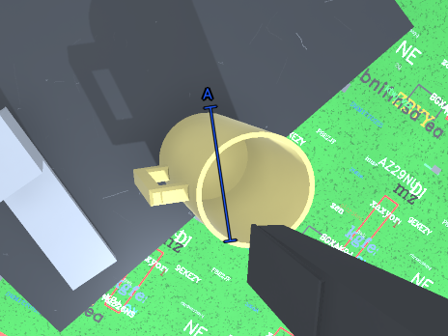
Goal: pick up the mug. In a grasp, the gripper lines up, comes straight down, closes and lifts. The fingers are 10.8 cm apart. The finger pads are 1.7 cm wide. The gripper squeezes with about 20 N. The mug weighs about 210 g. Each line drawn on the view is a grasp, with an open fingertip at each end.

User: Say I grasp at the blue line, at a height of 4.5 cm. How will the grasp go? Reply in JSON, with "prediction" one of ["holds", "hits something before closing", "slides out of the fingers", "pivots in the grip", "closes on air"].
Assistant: {"prediction": "holds"}
